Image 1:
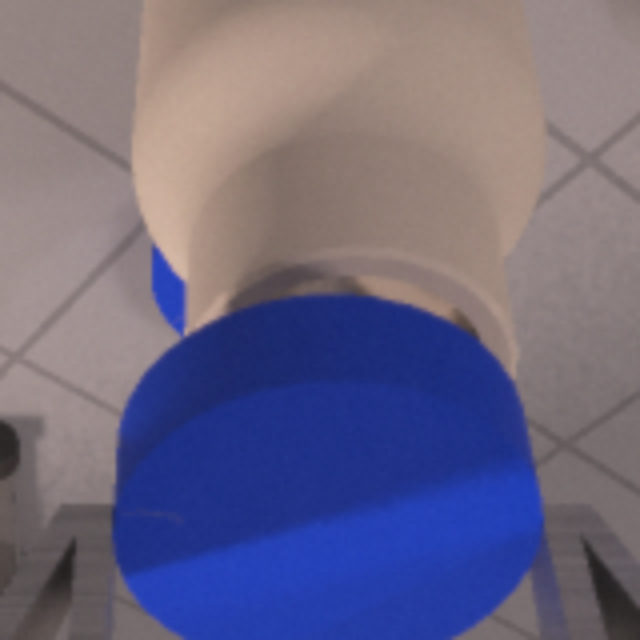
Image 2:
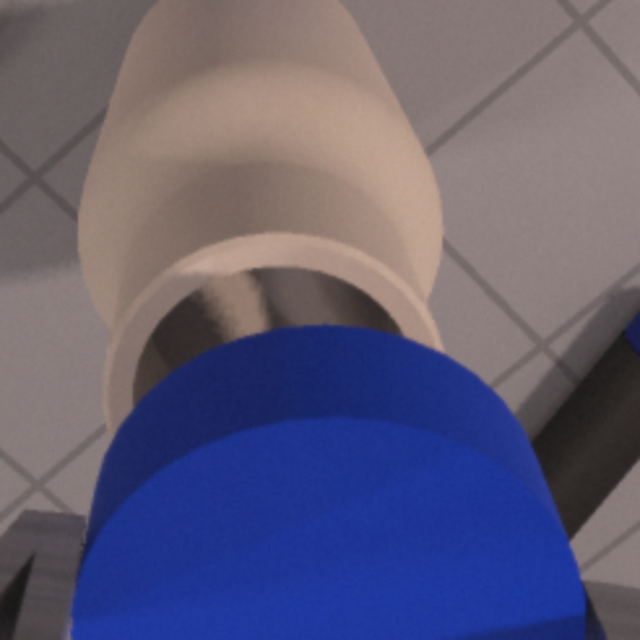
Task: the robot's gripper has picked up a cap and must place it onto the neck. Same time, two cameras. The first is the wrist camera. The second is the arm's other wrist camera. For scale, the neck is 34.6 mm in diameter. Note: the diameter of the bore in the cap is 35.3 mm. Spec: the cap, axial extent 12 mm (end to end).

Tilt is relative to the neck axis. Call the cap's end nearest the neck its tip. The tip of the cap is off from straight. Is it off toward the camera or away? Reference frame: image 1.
away

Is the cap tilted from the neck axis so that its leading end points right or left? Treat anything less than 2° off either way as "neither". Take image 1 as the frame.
neither

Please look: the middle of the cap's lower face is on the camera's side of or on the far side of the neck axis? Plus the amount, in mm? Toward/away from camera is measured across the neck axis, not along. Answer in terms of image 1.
Camera's side, 3.2 mm

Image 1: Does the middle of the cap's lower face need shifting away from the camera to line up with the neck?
Yes

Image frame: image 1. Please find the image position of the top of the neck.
(349, 380)

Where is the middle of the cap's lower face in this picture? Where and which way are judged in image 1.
(320, 451)

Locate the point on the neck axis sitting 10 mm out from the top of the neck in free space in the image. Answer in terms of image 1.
(353, 451)

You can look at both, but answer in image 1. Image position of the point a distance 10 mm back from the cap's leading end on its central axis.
(325, 527)

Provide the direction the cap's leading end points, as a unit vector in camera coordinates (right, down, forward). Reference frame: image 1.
[0.00, -0.74, 0.67]

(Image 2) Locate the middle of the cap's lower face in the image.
(318, 518)

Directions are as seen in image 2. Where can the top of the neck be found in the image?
(276, 396)

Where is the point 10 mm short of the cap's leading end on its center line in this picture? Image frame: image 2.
(326, 616)

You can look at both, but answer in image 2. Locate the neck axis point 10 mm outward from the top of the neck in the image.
(282, 464)

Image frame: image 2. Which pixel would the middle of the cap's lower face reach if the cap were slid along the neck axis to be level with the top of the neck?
(305, 426)

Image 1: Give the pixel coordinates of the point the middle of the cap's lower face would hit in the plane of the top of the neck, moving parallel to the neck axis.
(316, 359)

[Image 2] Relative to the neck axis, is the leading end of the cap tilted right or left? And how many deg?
Right, 2°
